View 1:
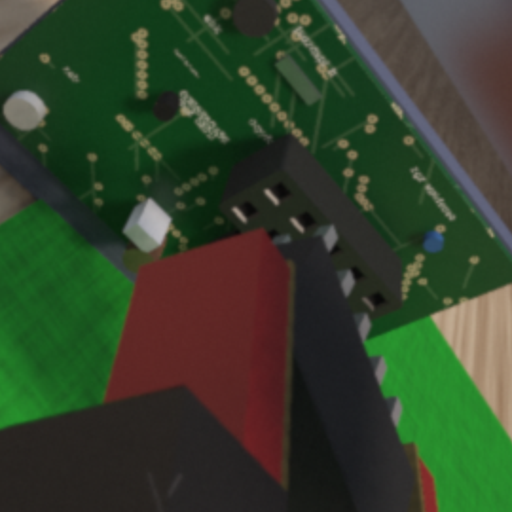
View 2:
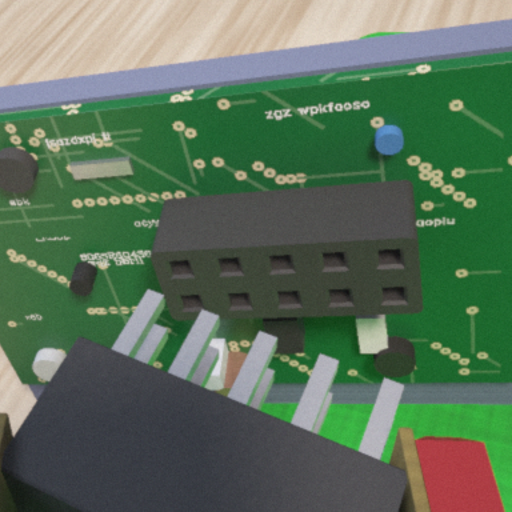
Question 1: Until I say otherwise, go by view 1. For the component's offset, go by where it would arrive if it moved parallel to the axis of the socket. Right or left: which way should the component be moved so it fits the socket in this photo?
left
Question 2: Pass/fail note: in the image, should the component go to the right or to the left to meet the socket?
To the left
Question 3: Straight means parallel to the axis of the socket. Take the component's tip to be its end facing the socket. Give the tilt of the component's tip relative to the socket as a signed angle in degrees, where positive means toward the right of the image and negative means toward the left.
+13°
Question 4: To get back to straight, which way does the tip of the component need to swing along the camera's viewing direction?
Toward the camera
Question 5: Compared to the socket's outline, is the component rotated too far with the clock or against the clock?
with
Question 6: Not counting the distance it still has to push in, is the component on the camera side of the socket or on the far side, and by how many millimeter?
On the camera side, 5.1 mm.
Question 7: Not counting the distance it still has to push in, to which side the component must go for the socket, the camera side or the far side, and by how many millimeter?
To the far side, 5.1 mm.
